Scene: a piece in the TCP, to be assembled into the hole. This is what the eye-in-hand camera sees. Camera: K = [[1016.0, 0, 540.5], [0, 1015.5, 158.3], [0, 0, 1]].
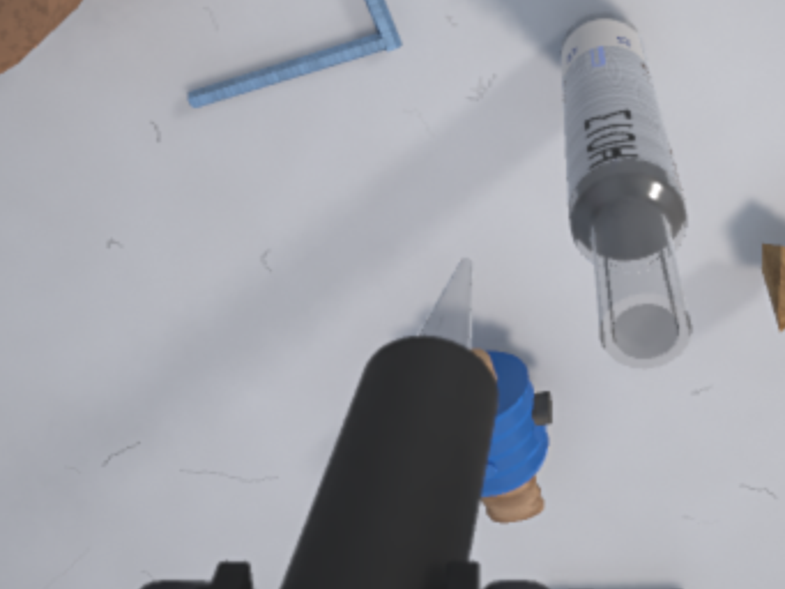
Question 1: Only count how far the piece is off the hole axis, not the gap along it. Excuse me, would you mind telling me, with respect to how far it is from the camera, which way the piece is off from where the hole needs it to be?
Too near the camera
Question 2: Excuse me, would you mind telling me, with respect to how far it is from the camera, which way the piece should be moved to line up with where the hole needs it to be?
Farther from the camera
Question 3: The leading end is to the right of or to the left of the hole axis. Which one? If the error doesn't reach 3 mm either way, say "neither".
Left
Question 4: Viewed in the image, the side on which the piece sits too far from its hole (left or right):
Left
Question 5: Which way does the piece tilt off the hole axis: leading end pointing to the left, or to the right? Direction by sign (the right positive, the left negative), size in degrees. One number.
5
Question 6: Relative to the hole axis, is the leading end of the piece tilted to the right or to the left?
Right
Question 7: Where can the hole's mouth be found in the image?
(645, 331)
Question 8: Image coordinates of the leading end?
(466, 263)
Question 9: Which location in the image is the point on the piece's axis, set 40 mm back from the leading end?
(378, 575)
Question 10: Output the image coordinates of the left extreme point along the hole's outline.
(611, 332)
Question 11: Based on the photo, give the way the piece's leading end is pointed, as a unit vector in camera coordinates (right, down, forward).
[0.09, -0.44, 0.89]
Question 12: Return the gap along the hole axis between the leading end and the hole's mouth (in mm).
1.8 mm
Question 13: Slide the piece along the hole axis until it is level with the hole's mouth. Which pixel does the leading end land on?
(467, 253)
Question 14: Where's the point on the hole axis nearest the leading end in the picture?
(647, 341)
